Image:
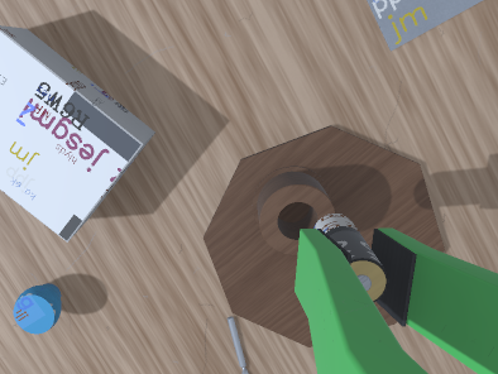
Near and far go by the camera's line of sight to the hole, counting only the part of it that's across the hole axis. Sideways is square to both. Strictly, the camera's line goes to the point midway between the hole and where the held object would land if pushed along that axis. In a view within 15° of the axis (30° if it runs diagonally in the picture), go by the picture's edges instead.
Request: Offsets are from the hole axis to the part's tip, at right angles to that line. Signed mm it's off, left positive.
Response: -10 mm
